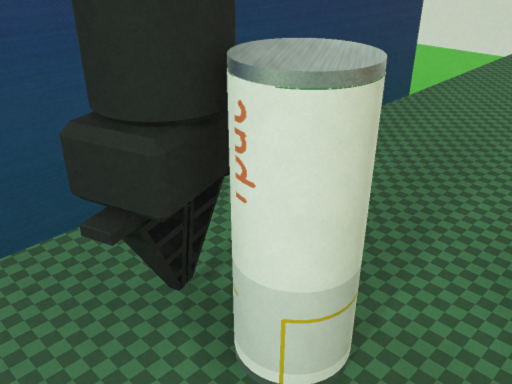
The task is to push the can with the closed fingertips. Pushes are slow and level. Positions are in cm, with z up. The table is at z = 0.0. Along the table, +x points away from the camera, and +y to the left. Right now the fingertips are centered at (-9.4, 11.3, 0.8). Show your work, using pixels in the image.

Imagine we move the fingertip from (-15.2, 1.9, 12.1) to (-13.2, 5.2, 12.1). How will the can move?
Center of mass: (297, 222)
Path: (434, 109) to (317, 91)
The push is 12.1 cm up, and the edge of the base is 2.6 cm past the center of mass.
Tipping takes table friction over about 0.2, and most tables have more.
Answer: It starts to tip over.
